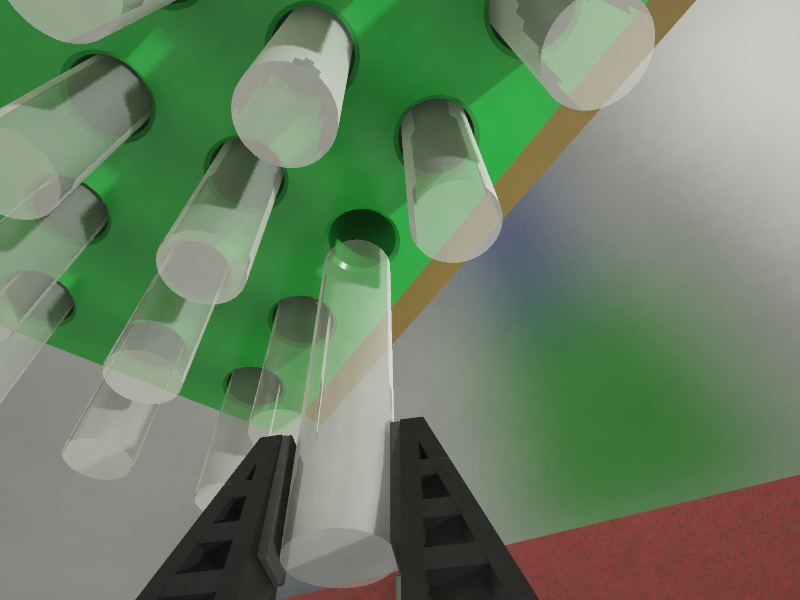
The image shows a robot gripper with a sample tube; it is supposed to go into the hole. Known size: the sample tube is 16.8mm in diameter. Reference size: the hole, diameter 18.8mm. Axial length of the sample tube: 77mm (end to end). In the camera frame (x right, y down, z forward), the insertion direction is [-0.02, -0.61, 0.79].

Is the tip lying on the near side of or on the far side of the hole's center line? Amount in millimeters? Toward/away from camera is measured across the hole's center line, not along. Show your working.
Tip at (357, 266), hole at (362, 241)
Gap along the axis ≈ 12.3 mm
Pushed straight in, it lands at (358, 241)
Its miss has a component of 0.5 px to the far side
Scale that way ≈ 3.16 px/mm
Offset = 0.5 / 3.16 = 0.2 mm
So: far side, 0.2 mm
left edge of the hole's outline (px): (327, 239)
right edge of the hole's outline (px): (395, 243)
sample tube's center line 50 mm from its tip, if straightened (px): (348, 415)
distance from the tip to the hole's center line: 0.9 mm
